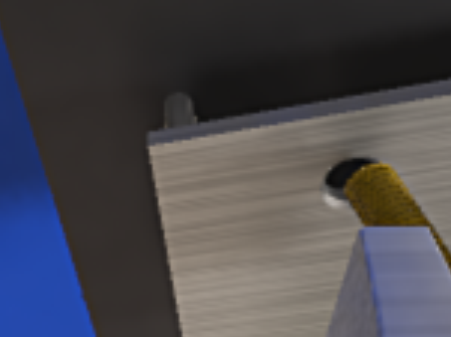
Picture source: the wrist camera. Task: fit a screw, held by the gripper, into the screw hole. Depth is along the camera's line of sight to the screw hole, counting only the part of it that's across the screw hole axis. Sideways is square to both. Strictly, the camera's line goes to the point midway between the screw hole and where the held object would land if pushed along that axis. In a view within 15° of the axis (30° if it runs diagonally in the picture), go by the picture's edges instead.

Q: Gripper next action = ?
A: Tilt the screw's back end 6.2° left and 9.6° toward the camera, pivoting on its tip. Shift the screw 2.2 mm left and 2.5 mm away from the camera. Then guide it straight in.
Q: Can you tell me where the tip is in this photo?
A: (368,181)
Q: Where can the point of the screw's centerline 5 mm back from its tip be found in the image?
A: (383,204)
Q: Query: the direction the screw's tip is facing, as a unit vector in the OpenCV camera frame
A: [-0.19, -0.75, 0.63]
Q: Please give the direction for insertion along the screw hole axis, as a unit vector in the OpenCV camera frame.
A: [-0.01, -0.71, 0.71]
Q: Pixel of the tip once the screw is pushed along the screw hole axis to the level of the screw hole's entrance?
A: (361,166)
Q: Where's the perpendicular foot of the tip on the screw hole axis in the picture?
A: (360,199)
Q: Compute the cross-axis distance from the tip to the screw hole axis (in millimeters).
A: 3.3 mm
